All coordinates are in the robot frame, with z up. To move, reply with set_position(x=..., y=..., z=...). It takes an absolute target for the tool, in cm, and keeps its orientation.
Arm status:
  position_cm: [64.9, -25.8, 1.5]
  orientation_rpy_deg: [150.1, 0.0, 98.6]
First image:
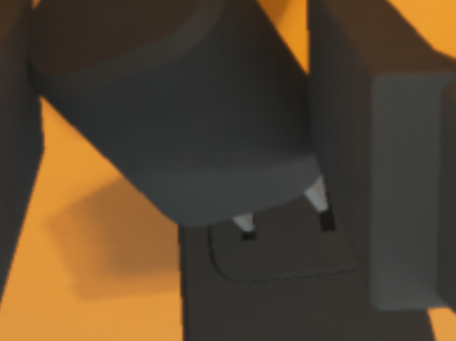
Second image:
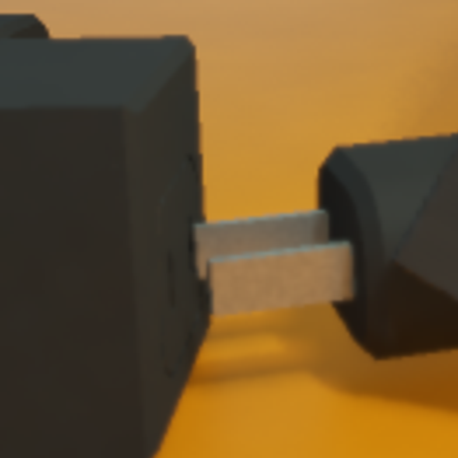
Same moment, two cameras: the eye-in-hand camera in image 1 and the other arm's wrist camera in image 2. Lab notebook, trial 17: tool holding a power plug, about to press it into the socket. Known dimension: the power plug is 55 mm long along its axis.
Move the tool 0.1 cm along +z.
set_position(x=64.9, y=-25.8, z=1.6)
